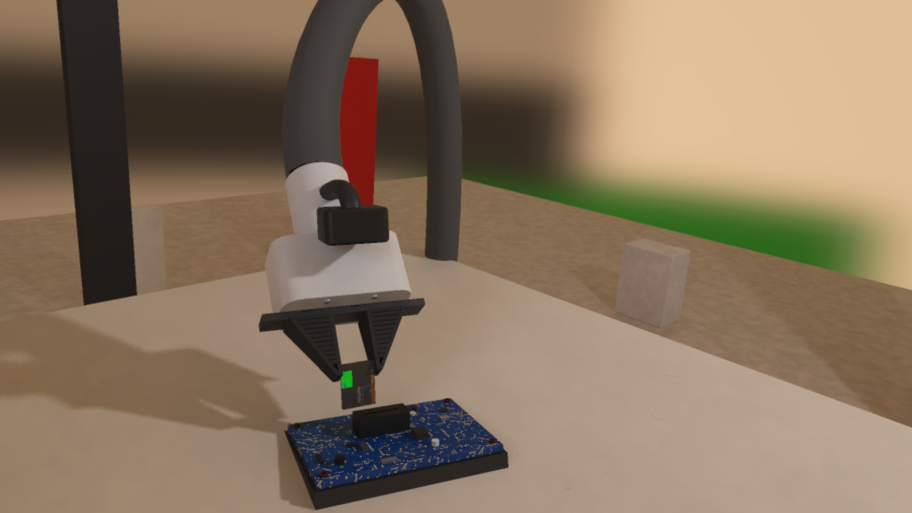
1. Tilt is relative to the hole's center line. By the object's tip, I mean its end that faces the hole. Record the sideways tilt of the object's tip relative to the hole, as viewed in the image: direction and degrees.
Right, 2°

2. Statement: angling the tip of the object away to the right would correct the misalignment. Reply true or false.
false

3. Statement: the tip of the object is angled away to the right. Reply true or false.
true

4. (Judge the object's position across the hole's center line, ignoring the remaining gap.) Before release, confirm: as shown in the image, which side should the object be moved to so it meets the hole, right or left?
Right
